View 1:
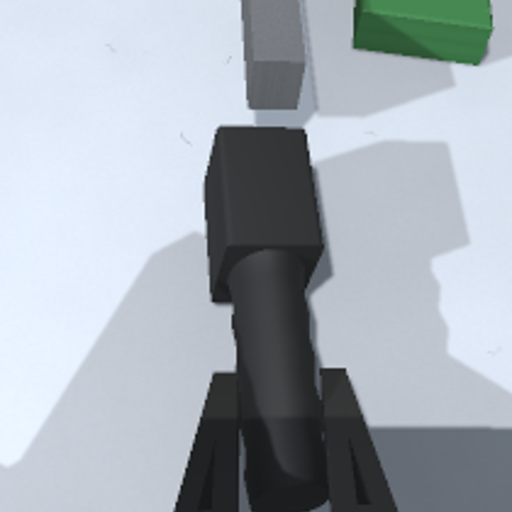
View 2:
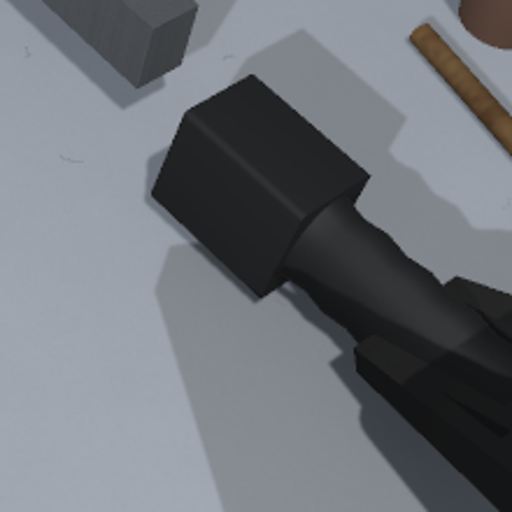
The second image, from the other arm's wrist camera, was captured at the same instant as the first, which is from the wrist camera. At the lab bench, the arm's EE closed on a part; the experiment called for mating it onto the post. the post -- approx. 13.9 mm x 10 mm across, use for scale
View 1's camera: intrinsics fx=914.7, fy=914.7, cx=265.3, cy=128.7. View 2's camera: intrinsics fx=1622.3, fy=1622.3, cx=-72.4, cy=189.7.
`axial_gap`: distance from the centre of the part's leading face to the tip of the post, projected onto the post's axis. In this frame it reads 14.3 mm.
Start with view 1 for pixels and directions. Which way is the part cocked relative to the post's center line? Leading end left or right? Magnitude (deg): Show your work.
Leading end at (252, 158)
50 mm back along its center line: (281, 422)
If it were straight, that would be at (269, 419)
The difference has a component of 11.7 px right
At about 6.54 px/mm, that's 11.7 / 6.54 = 1.8 mm
Its tail end leans asin(1.8 / 50) = 2° that way, so its leading end points left
So: 2 degrees left
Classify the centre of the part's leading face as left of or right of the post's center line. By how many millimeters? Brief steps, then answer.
Leading end at (252, 158), post at (276, 86)
Gap along the axis ≈ 14.3 mm
Pushed straight on, it lands at (249, 101)
Its miss has a component of 28.0 px left
Scale that way ≈ 5.13 px/mm
Offset = 28.0 / 5.13 = 5.5 mm
So: 5.5 mm left
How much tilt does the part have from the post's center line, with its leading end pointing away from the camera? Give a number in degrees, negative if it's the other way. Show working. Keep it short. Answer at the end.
Leading end at (252, 158)
50 mm back along its center line: (281, 422)
If it were straight, that would be at (269, 419)
The difference has a component of 4.7 px farther from the camera
At about 2.52 px/mm, that's 4.7 / 2.52 = 1.9 mm
Its tail end leans asin(1.9 / 50) = 2° that way, so its leading end points closer to the camera
So: -2
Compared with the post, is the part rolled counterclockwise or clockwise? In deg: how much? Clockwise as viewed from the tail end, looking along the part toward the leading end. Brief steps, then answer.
Across its leading end, its midline runs from (209, 157) to (295, 160)
Matched to the post, that would run from (208, 159) to (296, 158)
So it's rolled about 5° clockwise
So: 5 degrees clockwise
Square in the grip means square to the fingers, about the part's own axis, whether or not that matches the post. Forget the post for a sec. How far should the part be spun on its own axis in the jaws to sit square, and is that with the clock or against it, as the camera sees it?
12 degrees against the clock
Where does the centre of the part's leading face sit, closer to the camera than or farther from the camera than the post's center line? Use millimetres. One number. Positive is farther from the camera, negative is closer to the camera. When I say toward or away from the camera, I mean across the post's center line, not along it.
3.8
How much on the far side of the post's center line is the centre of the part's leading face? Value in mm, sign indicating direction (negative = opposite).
3.8
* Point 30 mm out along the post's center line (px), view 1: (287, 215)
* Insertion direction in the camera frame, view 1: [-0.06, -0.77, 0.63]
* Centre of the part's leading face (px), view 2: (200, 134)
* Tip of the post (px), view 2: (167, 47)
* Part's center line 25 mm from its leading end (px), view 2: (317, 239)
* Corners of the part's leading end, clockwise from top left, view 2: (184, 110), (255, 70), (215, 157), (147, 197)
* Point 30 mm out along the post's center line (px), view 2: (300, 167)
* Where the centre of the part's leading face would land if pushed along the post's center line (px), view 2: (140, 78)
